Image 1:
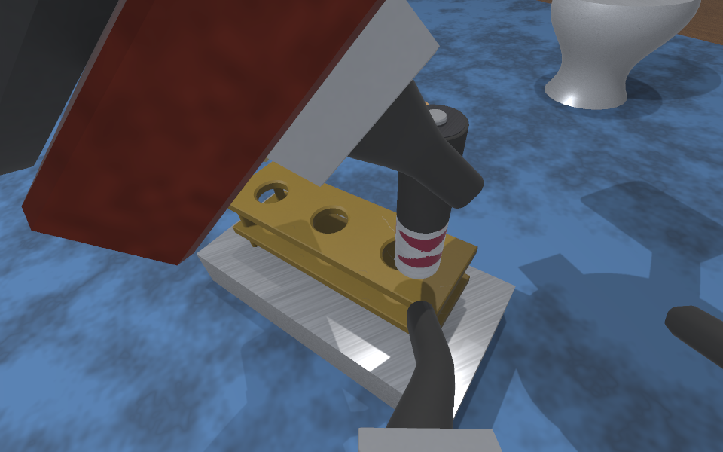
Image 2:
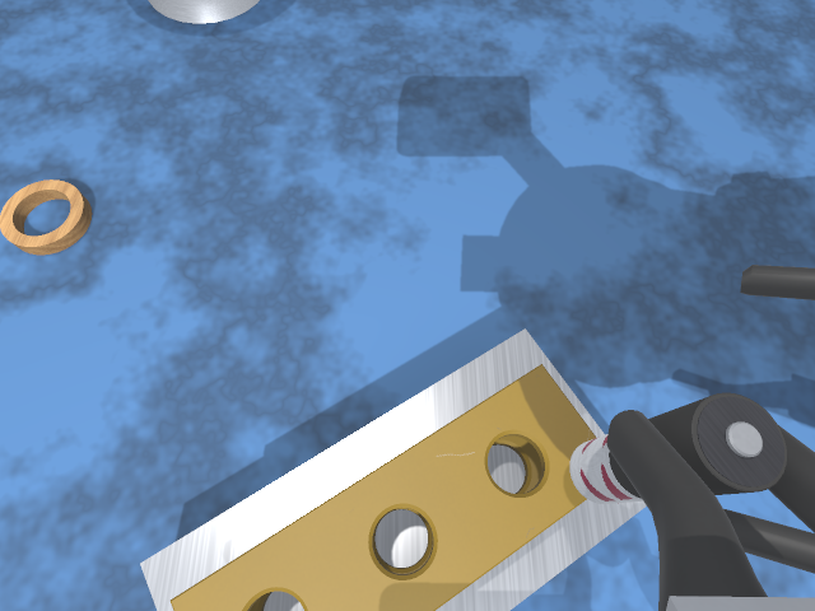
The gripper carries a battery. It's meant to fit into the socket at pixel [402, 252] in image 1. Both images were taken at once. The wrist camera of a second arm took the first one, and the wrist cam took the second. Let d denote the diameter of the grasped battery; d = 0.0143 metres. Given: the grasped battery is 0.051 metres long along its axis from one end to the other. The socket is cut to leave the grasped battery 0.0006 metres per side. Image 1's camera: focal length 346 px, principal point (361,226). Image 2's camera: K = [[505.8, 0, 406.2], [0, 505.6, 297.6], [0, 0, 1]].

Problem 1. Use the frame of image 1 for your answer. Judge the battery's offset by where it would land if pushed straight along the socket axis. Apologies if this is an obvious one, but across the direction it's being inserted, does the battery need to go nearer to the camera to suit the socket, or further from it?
further
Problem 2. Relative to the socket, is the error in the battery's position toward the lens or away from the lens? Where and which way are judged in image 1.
Toward the lens
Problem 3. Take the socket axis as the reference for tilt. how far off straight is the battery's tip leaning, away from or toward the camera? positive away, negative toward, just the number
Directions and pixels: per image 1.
+2.2°
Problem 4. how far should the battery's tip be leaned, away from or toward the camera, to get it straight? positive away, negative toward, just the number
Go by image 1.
-2.2°
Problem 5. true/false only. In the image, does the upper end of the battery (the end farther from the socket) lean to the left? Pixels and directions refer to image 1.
false
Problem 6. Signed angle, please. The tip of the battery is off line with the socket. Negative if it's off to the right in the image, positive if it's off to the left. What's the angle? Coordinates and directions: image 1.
1.5°
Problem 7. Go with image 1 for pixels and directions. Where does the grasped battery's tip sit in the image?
(416,260)
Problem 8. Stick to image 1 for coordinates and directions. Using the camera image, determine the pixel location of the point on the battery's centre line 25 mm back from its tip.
(423,204)
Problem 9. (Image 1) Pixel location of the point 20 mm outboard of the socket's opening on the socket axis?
(403,215)
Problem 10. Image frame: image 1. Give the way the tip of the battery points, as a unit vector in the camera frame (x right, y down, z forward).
[0.04, 0.67, 0.74]
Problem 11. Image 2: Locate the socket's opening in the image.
(517,462)
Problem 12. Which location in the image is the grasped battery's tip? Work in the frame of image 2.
(598,471)
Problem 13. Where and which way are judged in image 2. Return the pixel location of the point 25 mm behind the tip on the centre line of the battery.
(653,459)
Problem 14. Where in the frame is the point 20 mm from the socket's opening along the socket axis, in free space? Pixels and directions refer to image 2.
(536,453)
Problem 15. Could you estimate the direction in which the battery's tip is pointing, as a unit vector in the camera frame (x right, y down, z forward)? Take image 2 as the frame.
[-0.07, 0.41, 0.91]
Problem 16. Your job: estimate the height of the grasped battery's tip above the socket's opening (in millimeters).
14.8
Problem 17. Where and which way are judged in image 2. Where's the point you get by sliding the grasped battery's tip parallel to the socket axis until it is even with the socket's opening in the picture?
(577,476)
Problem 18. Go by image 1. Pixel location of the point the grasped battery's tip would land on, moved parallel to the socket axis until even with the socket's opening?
(414,287)
